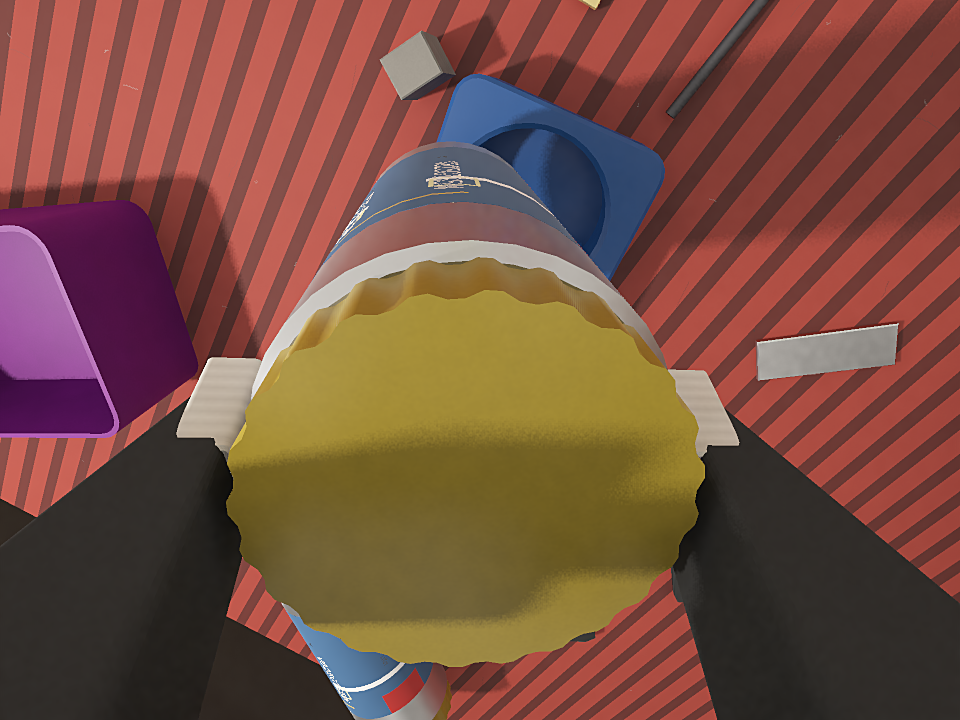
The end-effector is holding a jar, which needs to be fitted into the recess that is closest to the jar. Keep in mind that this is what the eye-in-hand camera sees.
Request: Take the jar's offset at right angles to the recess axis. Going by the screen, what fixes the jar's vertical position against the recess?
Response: Bring it higher

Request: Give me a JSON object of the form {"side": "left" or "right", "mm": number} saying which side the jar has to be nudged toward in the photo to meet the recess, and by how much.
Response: {"side": "right", "mm": 24.0}

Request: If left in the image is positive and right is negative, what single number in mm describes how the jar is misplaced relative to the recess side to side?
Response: +24.0 mm

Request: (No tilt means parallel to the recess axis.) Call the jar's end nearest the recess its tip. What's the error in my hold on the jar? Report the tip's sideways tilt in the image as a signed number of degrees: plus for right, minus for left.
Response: -12°
